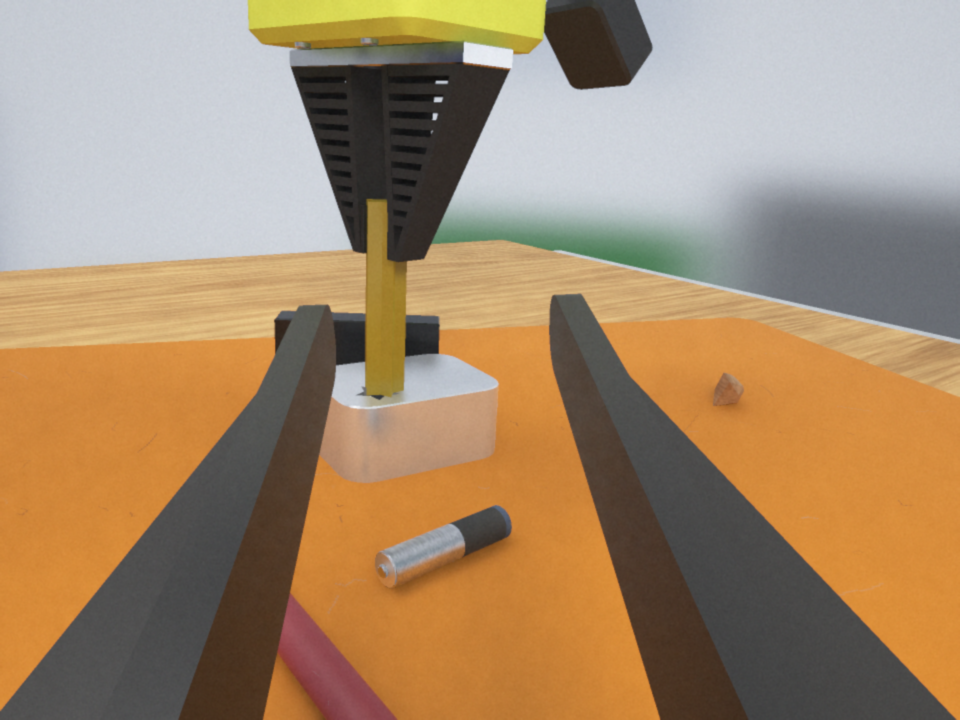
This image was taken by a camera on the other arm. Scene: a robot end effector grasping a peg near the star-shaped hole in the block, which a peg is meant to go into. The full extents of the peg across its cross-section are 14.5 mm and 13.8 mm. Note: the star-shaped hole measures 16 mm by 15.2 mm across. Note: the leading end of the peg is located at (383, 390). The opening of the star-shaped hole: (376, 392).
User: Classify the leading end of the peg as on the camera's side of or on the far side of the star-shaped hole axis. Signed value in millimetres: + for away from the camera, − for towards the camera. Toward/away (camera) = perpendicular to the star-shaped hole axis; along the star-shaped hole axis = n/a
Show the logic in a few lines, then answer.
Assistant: Tip at (383, 390), star-shaped hole at (376, 392)
Gap along the axis ≈ 0.1 mm
Pushed straight in, it lands at (383, 391)
Its miss has a component of 1.0 px away from the camera
Scale that way ≈ 0.93 px/mm
Offset = 1.0 / 0.93 = 1.1 mm
Answer: 1.1

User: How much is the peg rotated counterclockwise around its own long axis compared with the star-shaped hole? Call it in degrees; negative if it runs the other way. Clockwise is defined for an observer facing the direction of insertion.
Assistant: 15

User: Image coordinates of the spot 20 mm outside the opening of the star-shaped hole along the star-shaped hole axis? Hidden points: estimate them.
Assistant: (377, 338)
